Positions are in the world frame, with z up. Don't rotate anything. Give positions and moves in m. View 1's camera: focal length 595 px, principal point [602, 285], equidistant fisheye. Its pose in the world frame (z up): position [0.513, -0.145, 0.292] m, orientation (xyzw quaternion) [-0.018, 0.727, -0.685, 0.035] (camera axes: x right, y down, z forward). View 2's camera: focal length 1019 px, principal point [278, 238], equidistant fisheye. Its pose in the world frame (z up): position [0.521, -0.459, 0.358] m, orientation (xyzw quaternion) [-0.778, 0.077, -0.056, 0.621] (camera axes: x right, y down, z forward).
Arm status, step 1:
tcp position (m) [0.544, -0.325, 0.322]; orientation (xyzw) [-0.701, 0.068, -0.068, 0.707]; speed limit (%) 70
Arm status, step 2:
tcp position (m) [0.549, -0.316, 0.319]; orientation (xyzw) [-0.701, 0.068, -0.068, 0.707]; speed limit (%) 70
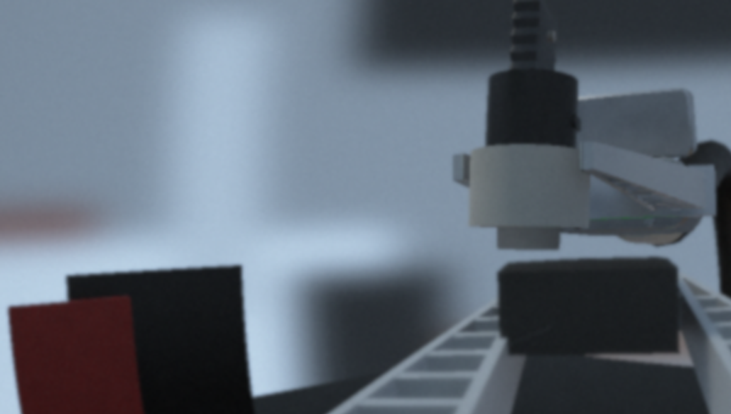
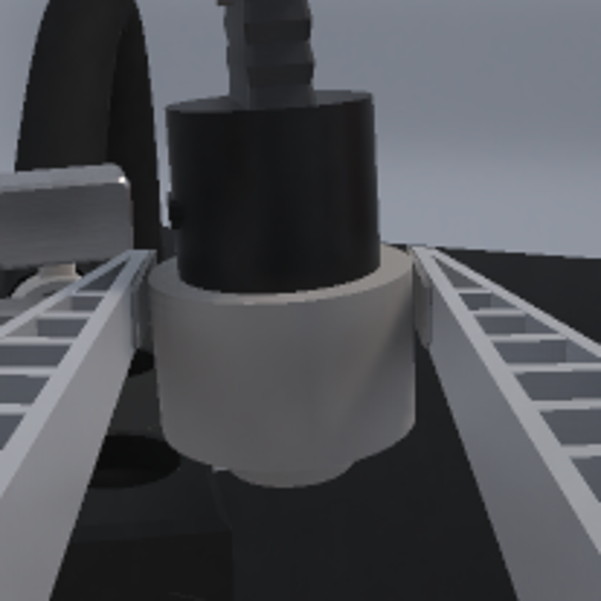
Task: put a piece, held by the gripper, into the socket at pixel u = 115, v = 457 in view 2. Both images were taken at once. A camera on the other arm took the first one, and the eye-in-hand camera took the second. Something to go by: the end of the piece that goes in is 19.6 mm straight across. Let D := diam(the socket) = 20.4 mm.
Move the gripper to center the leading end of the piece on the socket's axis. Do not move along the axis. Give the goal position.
[0.523, -0.304, 0.319]
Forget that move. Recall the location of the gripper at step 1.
[0.544, -0.325, 0.322]
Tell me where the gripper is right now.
[0.549, -0.316, 0.319]
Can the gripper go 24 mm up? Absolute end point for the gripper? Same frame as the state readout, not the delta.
[0.549, -0.316, 0.343]
